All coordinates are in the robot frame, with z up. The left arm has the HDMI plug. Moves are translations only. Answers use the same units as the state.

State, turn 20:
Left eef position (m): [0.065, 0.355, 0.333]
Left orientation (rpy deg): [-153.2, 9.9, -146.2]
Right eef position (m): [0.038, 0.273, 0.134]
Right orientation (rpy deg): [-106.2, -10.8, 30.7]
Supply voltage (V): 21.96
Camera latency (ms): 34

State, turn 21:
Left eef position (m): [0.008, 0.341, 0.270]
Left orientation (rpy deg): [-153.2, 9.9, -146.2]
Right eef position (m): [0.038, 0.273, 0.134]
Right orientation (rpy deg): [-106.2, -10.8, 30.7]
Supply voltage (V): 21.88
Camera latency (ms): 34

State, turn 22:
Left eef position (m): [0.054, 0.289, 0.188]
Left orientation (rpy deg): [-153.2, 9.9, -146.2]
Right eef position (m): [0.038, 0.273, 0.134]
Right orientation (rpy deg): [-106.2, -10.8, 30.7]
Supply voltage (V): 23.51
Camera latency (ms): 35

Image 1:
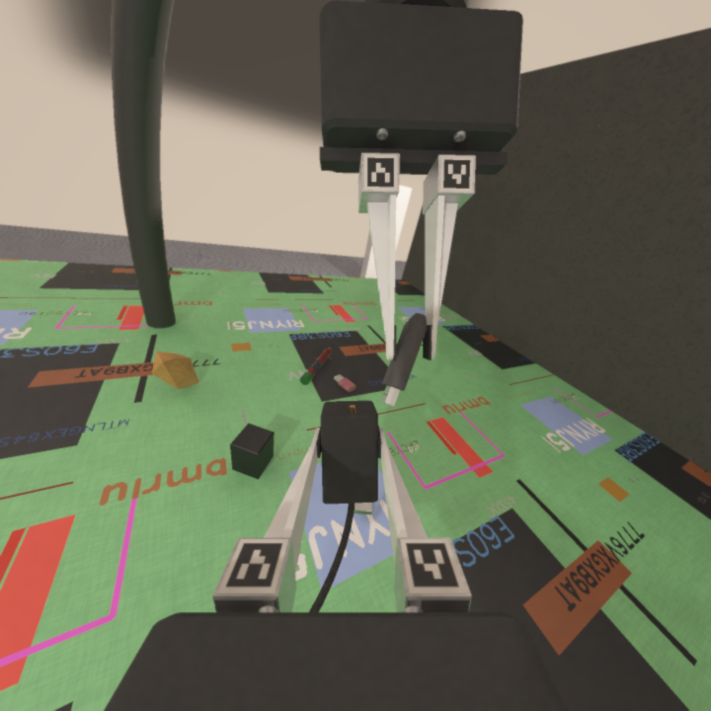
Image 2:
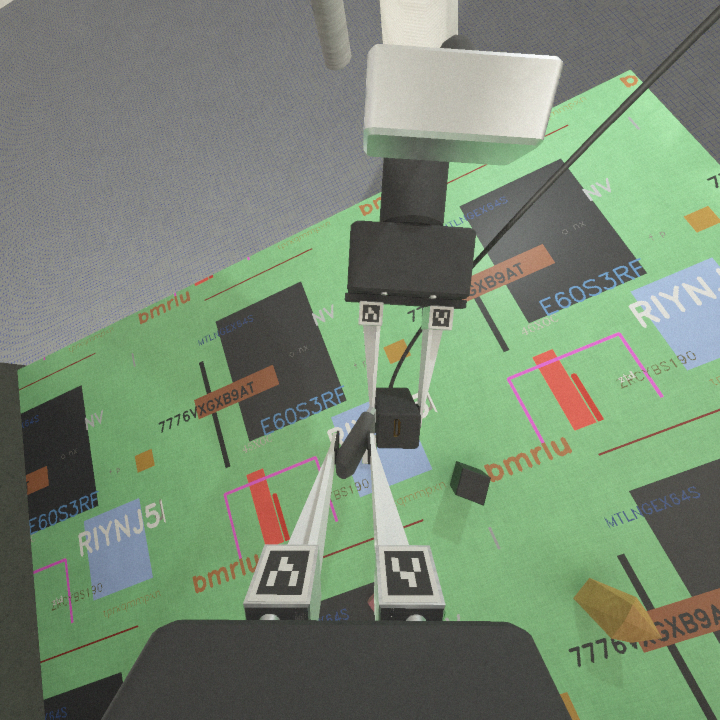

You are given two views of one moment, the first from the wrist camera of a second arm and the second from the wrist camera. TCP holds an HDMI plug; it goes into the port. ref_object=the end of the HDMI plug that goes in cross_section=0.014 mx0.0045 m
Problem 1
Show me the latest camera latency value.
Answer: 35 ms
